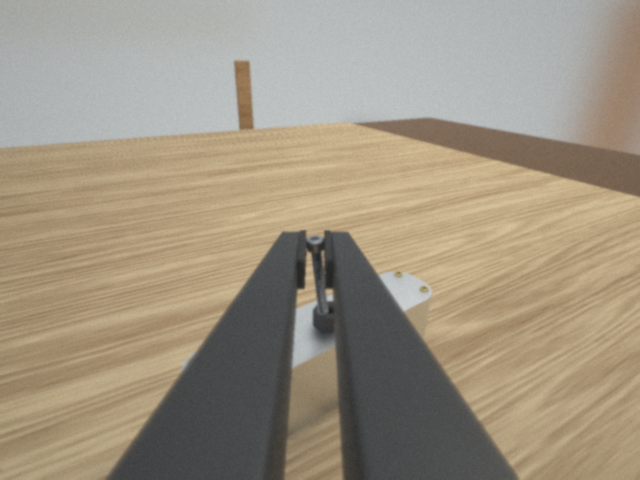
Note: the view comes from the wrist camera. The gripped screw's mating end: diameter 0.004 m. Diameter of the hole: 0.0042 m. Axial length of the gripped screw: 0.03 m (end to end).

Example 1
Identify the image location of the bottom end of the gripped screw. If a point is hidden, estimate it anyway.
[323, 311]

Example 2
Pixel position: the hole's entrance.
[328, 309]

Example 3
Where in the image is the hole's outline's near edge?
[328, 312]

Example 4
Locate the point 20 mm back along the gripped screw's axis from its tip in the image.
[317, 264]

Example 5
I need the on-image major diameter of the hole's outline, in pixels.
11

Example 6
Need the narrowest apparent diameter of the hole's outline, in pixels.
7

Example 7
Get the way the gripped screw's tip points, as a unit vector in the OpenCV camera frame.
[0.10, 0.90, 0.43]

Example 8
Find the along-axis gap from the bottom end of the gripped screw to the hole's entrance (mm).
2.0

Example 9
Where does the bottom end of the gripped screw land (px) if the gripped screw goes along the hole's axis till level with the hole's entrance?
[323, 315]

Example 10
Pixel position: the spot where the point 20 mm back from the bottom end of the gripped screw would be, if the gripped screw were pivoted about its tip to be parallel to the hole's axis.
[324, 264]

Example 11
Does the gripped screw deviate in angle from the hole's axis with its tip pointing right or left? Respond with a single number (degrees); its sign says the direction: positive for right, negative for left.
+6

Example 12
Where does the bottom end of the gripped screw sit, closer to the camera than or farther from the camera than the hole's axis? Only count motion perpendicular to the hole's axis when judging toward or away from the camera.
Closer

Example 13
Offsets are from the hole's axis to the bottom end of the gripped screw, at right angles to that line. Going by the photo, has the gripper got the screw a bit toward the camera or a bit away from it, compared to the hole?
A bit toward the camera, 4.1 mm.

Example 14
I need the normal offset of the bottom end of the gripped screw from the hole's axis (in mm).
4.6
